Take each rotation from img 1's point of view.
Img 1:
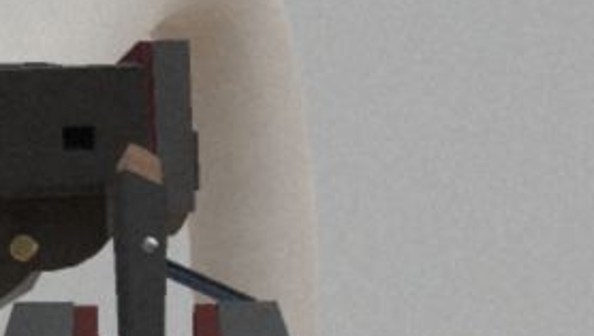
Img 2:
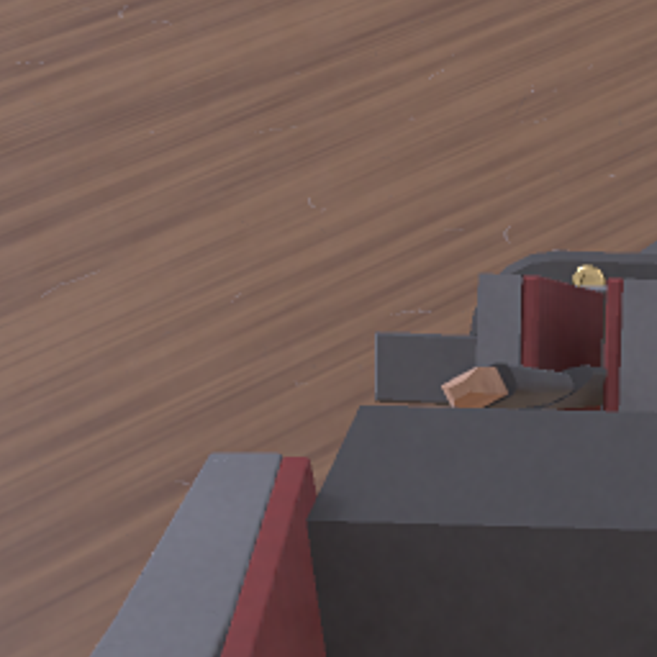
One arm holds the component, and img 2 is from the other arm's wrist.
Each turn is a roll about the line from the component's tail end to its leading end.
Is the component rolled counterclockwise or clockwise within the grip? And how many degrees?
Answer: clockwise, 29 degrees
